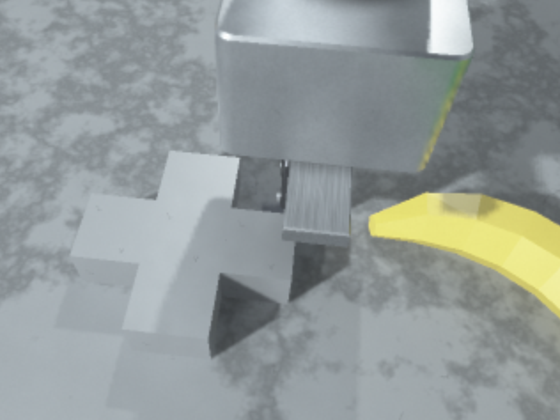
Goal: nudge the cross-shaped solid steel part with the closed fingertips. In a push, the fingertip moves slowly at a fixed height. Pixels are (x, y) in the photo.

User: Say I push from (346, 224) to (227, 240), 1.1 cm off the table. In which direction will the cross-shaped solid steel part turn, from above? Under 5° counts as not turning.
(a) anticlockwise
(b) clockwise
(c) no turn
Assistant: c
